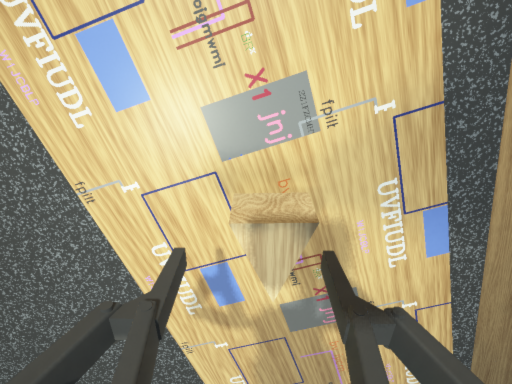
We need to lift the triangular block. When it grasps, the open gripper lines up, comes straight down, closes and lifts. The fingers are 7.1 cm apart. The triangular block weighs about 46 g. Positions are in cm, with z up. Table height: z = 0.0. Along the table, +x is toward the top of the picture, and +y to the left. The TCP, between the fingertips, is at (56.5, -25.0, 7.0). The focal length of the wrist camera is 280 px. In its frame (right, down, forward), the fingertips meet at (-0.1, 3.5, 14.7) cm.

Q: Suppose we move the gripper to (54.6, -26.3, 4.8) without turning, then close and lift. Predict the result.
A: The fingers miss it, and close on air.
